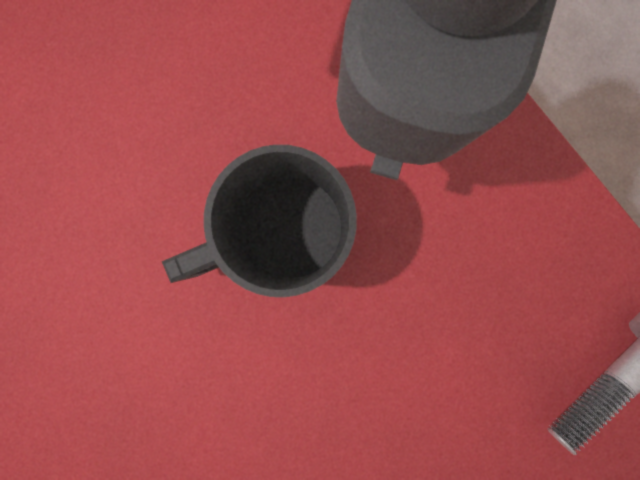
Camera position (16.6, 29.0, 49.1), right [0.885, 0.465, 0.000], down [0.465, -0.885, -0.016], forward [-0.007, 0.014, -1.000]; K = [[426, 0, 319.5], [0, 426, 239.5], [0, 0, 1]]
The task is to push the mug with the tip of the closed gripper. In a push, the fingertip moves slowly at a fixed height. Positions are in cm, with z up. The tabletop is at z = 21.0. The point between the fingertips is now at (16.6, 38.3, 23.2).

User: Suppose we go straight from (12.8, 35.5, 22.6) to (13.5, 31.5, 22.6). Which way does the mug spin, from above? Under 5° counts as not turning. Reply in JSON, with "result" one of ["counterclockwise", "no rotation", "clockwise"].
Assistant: {"result": "no rotation"}
